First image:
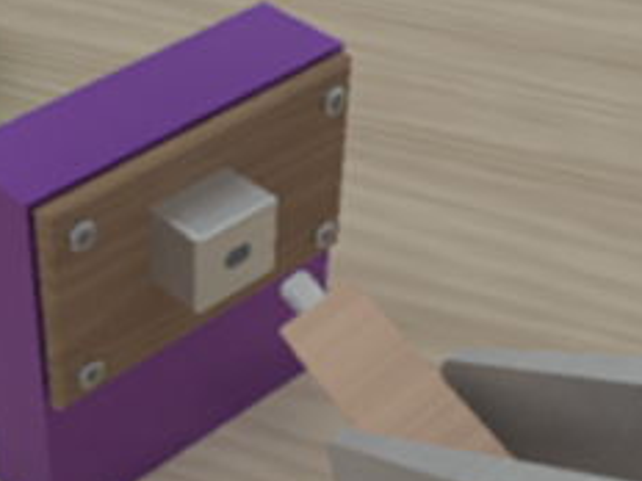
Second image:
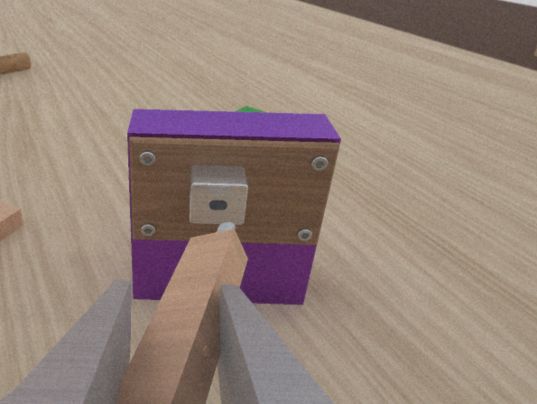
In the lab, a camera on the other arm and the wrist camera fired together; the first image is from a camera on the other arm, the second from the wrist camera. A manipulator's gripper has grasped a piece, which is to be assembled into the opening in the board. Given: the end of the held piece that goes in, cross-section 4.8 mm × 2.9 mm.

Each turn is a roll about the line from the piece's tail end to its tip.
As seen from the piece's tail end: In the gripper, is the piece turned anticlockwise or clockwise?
Anticlockwise
